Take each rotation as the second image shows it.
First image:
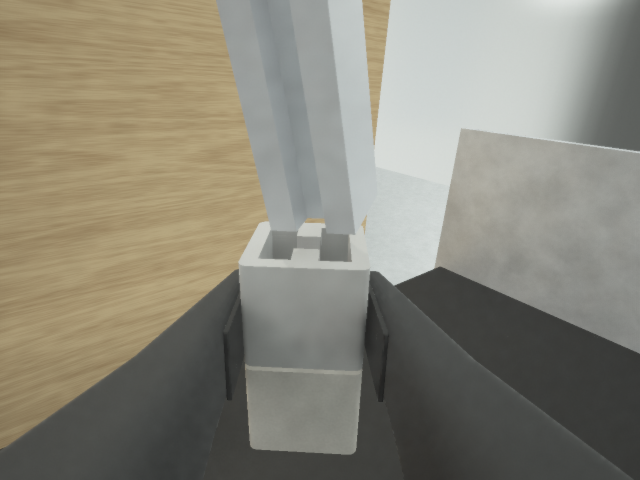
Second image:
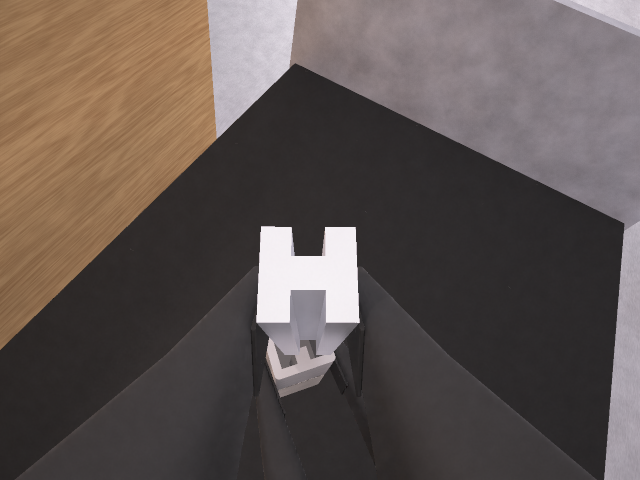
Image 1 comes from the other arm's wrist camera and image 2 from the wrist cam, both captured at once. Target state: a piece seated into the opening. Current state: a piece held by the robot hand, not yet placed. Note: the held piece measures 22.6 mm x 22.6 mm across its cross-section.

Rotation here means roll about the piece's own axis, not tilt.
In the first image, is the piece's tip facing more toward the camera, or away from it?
away
